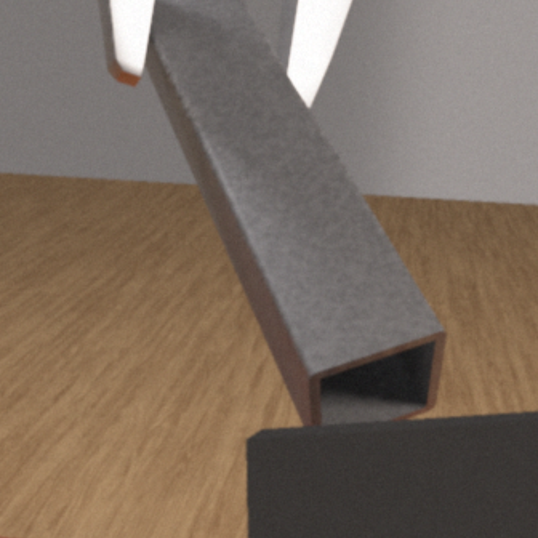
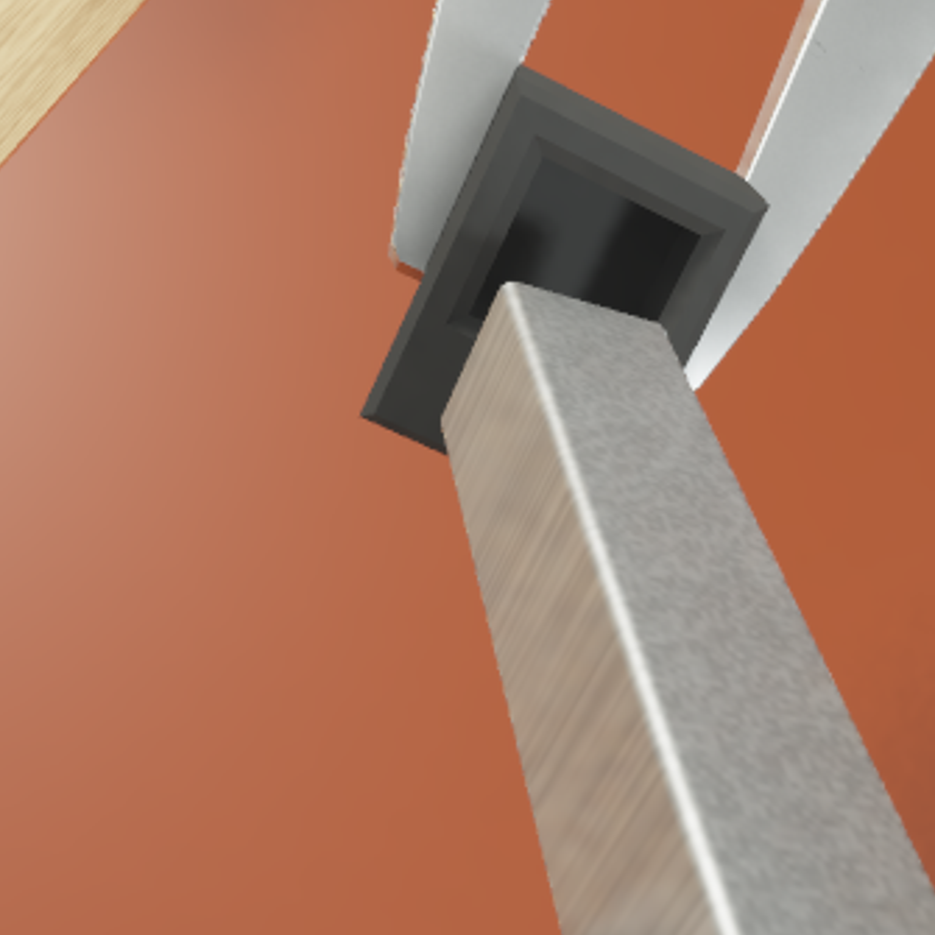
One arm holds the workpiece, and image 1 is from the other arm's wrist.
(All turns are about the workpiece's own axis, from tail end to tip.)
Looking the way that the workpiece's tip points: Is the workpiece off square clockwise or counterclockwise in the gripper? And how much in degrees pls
Clockwise, 28.9 deg
